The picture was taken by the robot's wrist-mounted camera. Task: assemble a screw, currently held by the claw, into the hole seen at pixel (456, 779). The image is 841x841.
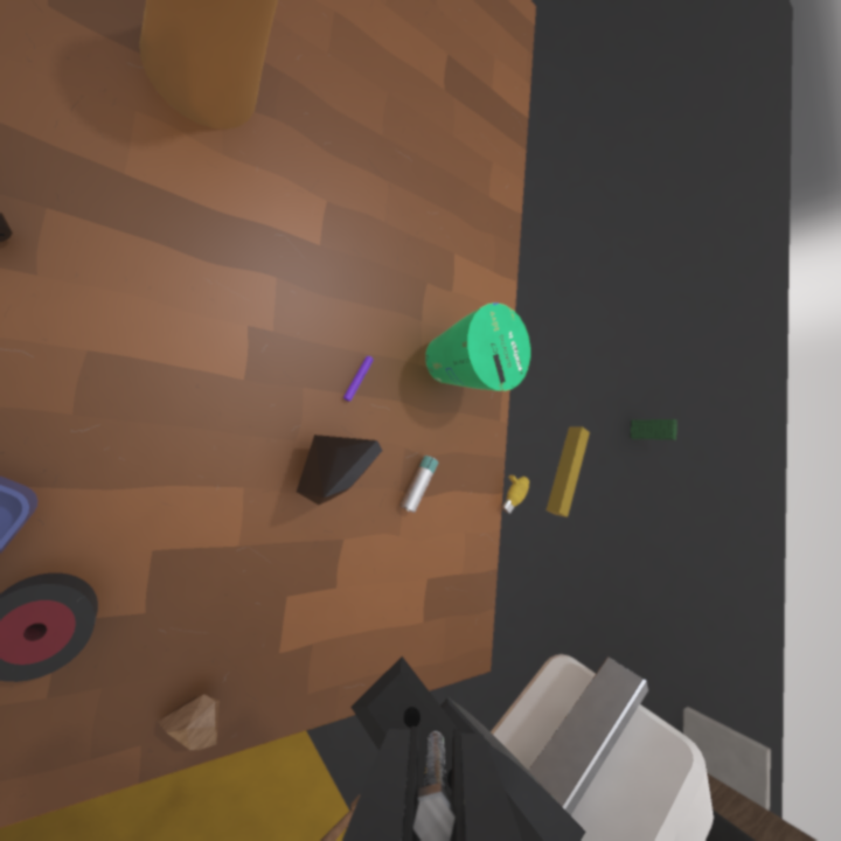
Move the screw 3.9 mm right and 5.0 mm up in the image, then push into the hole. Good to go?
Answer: Not yet. That move goes the wrong way. Tilt the screw's back end 3° right and 17° up in the image, pivoting on its tip. Move the screw 3.9 mm right and 5.0 mm down in the image. Then slide it straight in.

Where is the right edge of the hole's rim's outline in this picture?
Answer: (465, 779)

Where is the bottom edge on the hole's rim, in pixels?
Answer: (457, 792)

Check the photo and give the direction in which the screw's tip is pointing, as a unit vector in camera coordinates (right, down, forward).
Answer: [0.04, 0.40, 0.92]

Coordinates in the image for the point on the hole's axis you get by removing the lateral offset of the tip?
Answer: (460, 780)

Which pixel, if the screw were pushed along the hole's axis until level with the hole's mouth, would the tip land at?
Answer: (433, 743)

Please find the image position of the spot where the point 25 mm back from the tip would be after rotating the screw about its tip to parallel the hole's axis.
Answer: (444, 732)
